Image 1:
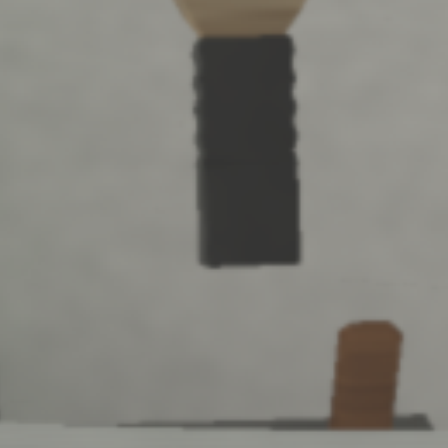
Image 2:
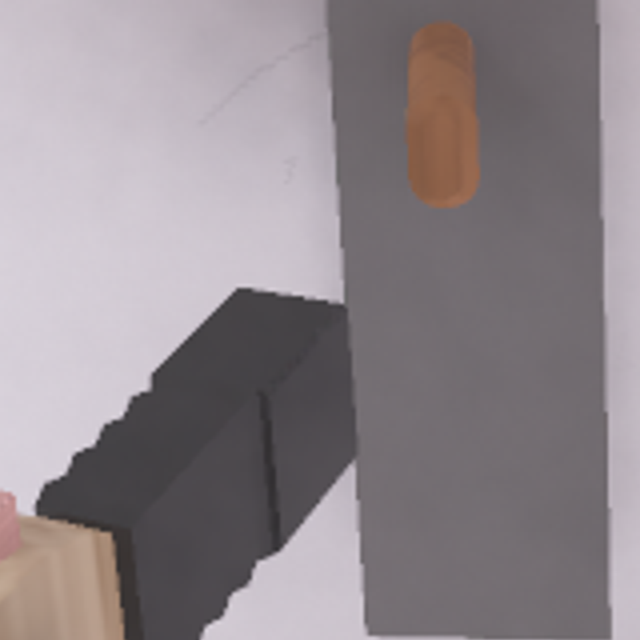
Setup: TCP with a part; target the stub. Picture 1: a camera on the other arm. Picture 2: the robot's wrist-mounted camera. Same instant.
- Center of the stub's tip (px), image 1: (371, 325)
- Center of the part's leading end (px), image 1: (249, 264)
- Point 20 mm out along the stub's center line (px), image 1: (383, 208)
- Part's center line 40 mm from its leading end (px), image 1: (241, 20)
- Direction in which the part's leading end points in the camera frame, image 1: [0.03, 1.00, -0.04]
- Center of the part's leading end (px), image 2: (297, 371)
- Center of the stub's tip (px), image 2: (442, 158)
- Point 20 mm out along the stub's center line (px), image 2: (443, 256)
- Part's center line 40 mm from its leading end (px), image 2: (73, 621)
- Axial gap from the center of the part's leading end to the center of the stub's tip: 4.9 mm
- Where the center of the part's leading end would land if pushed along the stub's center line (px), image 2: (300, 345)
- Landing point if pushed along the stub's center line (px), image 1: (247, 292)
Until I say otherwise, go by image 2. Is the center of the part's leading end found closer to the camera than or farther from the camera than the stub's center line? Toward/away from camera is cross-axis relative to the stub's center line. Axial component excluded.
Farther
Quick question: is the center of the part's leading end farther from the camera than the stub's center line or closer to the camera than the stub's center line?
Farther
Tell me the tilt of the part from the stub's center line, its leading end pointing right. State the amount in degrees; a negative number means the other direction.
+20.7
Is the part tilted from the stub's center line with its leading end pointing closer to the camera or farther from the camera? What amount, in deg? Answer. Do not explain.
Closer, 4.4°
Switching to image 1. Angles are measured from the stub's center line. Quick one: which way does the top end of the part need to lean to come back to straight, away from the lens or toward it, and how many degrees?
Toward the lens, 20.1°
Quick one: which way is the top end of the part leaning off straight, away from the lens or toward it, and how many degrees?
Away from the lens, 20.1°
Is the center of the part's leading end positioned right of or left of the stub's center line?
Left
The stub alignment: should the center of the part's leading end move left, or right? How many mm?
Right, 20.4 mm
